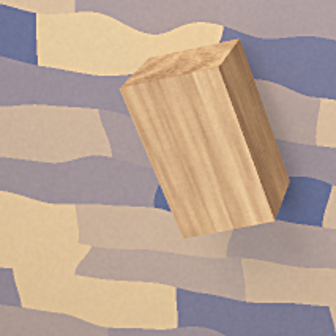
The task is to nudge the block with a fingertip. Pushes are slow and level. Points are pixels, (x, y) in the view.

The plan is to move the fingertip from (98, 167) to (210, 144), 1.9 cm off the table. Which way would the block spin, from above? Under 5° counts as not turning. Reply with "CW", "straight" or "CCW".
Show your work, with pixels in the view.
In the view, it goes mostly right.
The center of mass is at (211, 138). Projected to the push's height, it's at (206, 145).
The push's line passes through the center of mass.
Pushing right, through the center of mass, slides it with almost no turn.
Answer: straight
